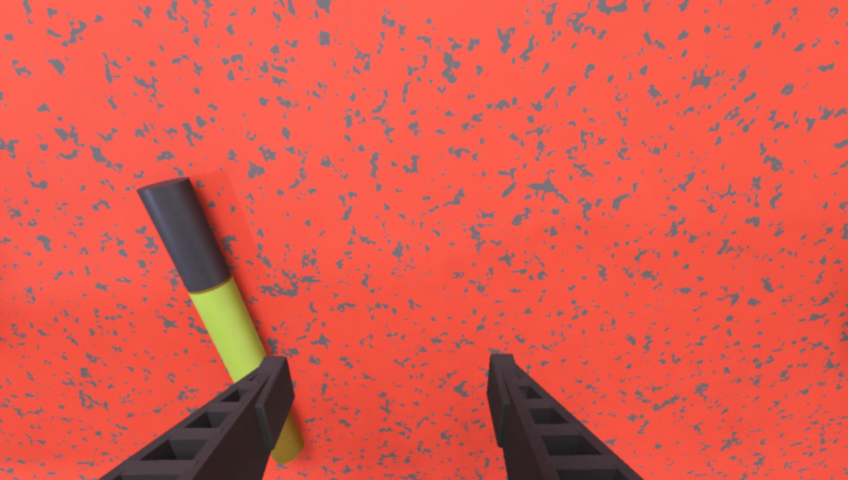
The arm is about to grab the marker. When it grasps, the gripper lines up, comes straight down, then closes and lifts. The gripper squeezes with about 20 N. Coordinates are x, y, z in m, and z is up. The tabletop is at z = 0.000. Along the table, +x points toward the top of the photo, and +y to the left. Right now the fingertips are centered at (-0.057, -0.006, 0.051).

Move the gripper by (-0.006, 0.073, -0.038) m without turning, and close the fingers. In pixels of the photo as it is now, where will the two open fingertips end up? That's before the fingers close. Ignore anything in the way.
(141, 316) and (287, 314)

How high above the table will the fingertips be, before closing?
0.013 m

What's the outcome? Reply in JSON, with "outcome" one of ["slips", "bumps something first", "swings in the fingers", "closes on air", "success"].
{"outcome": "slips"}
